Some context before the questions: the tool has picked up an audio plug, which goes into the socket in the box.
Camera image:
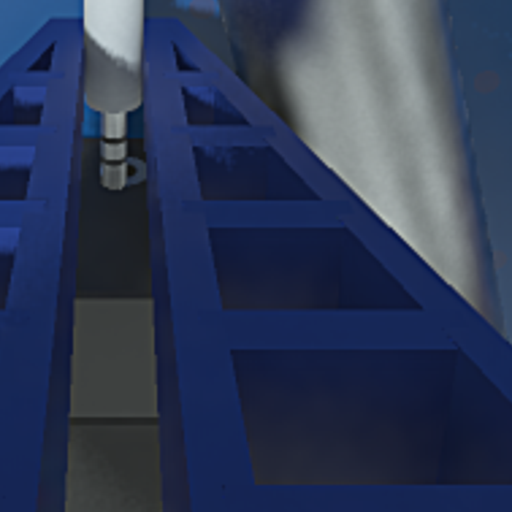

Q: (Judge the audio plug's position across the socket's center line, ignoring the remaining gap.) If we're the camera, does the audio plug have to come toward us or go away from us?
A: away from us
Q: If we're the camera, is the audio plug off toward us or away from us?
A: toward us
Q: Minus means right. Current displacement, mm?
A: 1.6 mm
